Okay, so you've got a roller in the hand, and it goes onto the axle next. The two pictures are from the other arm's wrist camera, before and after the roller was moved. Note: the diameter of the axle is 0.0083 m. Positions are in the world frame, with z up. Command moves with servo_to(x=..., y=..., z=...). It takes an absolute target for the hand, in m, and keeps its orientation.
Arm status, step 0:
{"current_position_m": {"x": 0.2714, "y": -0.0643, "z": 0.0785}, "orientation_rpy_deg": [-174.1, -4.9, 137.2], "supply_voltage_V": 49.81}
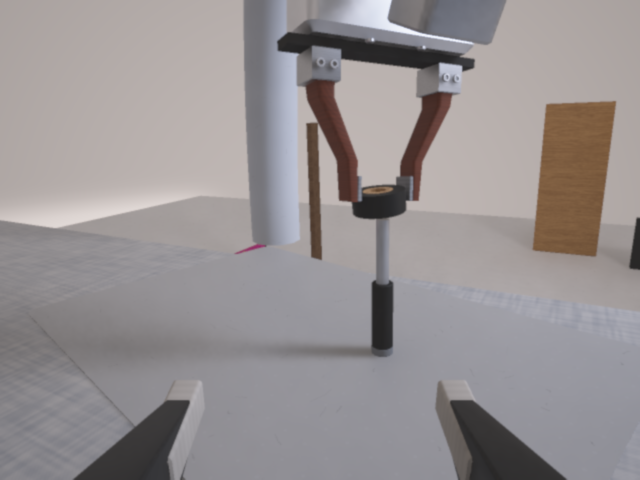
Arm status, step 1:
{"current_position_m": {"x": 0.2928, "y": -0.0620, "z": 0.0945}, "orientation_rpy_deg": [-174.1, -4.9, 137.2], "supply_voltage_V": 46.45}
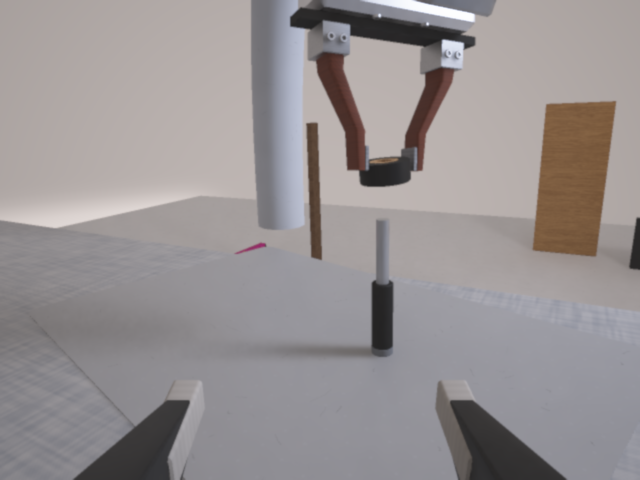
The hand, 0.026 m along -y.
servo_to(x=0.2928, y=-0.0880, z=0.0945)

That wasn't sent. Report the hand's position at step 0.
{"x": 0.2714, "y": -0.0643, "z": 0.0785}

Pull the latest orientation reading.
[-174.1, -4.9, 137.2]

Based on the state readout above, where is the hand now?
{"x": 0.2928, "y": -0.0620, "z": 0.0945}
